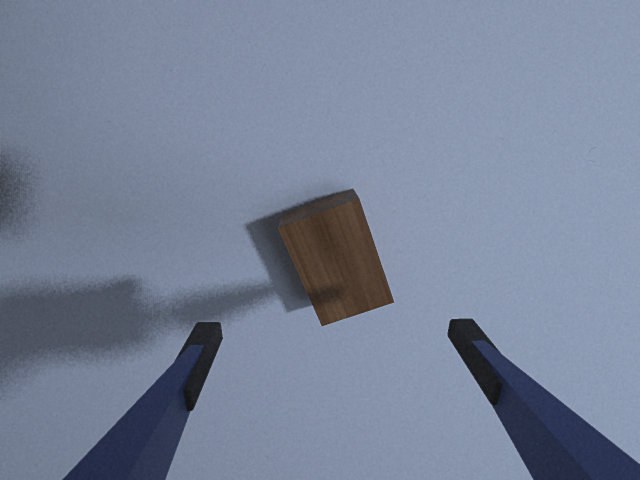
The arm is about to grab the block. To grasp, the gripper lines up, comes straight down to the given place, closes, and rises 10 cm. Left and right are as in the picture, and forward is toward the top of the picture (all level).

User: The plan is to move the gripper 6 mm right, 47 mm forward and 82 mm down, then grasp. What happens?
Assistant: A finger catches its edge, and pushes it aside.

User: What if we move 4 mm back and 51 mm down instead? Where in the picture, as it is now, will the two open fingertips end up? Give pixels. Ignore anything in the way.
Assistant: (246, 282) and (412, 280)

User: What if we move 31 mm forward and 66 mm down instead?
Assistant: (246, 220) and (411, 219)
